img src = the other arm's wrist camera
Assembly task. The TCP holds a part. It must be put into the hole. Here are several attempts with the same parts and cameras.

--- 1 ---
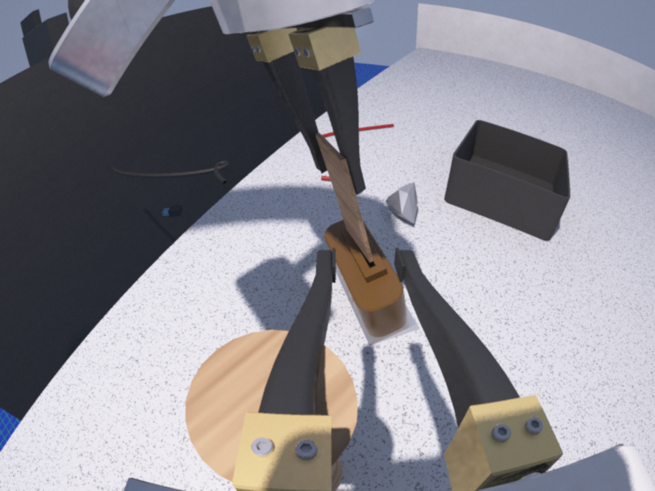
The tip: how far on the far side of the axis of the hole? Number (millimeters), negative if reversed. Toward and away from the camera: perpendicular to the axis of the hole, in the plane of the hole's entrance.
3.1
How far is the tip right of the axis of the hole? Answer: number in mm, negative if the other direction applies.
-1.0

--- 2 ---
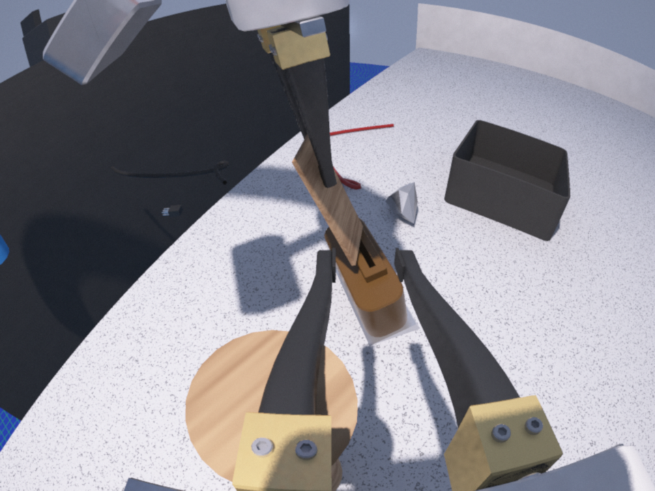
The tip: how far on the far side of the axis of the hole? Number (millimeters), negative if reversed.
-0.4
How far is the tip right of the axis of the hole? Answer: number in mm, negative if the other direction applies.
-2.2
